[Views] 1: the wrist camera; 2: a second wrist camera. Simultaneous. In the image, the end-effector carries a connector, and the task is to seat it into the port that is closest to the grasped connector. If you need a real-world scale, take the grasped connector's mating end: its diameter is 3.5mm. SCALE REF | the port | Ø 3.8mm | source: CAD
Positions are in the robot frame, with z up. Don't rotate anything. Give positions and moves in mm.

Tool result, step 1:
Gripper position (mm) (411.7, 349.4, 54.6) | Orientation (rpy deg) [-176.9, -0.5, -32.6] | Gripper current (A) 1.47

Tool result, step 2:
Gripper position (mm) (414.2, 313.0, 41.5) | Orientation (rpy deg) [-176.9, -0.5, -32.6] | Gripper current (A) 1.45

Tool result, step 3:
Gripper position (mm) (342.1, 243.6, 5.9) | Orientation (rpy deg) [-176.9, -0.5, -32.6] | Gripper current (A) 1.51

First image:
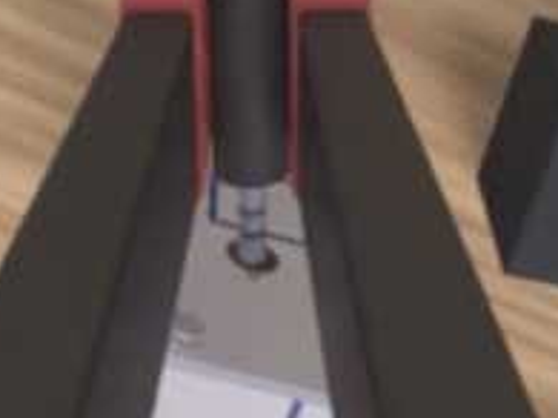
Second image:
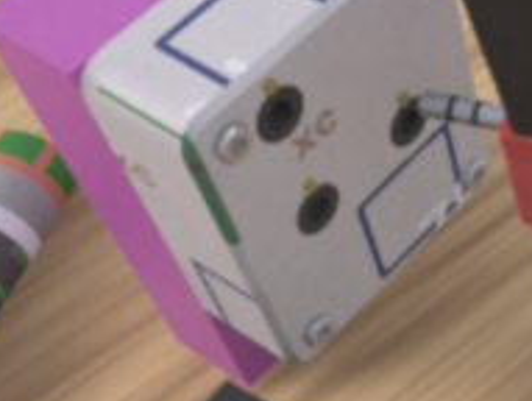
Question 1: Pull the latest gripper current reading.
1.51 A
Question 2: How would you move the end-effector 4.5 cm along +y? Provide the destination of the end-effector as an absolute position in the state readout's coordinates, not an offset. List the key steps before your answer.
Now at (342.1, 243.6, 5.9)
Move by (0.0, 45.0, 0.0)
x: 342.1 + 0.0 = 342.1
y: 243.6 + 45.0 = 288.6
z: 5.9 + 0.0 = 5.9
So: (342.1, 288.6, 5.9)
